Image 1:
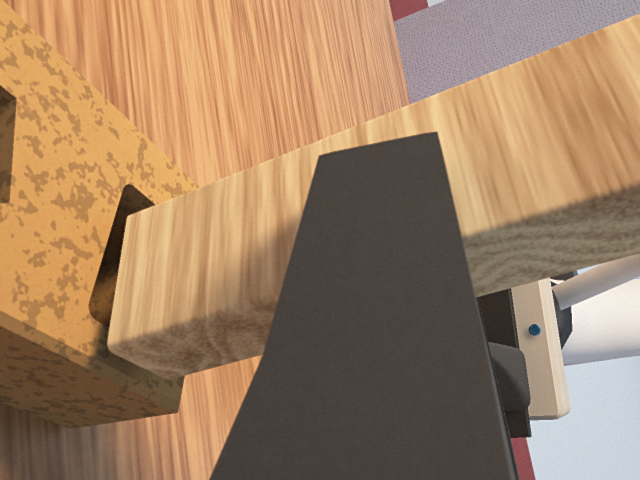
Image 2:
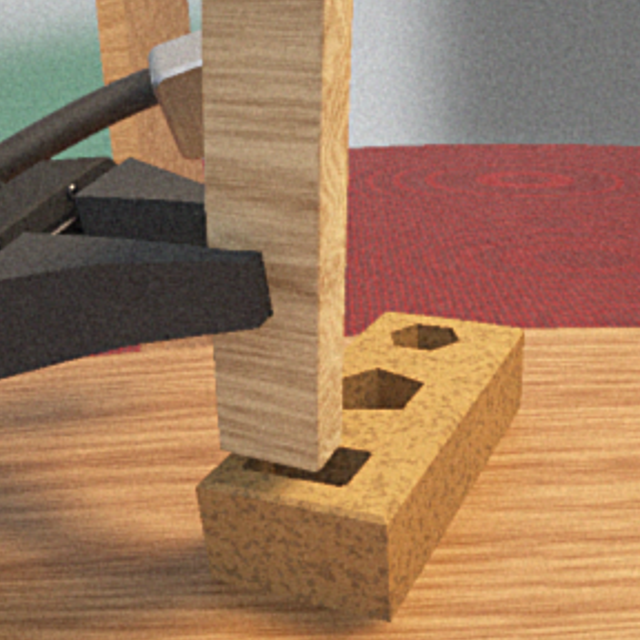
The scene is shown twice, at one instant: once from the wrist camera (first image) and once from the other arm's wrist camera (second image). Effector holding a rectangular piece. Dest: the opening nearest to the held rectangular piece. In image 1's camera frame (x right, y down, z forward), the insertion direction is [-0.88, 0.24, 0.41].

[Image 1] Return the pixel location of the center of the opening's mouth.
[142, 266]

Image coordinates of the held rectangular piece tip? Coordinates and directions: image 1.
[149, 296]

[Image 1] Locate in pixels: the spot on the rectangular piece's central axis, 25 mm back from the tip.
[266, 257]

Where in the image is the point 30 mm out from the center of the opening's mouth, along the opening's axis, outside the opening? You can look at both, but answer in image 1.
[274, 228]

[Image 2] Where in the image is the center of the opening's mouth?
[307, 460]

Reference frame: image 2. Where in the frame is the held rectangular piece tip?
[280, 444]

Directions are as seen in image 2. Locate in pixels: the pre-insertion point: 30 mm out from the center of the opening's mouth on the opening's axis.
[297, 352]

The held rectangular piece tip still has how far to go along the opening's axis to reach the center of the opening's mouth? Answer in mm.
3.6 mm

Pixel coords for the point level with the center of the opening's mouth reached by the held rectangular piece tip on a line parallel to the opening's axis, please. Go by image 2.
[282, 456]

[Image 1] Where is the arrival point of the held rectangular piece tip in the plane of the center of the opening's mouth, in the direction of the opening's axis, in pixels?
[134, 299]

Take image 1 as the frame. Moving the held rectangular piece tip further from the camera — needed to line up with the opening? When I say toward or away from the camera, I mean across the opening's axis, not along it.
yes

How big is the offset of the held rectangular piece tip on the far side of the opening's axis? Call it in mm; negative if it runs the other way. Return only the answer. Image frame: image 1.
-4.4

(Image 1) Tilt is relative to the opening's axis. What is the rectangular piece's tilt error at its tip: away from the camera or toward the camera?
The tip is off by 4° toward the camera.

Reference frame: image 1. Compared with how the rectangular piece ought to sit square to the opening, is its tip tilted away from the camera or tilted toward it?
Toward it

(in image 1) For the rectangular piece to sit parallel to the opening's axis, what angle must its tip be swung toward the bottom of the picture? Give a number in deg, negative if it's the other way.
-3

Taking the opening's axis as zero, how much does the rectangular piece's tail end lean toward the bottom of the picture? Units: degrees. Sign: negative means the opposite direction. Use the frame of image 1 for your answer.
-3

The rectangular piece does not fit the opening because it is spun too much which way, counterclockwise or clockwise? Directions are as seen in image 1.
counterclockwise

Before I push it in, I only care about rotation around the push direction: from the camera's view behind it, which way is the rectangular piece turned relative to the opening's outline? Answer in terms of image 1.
Counterclockwise
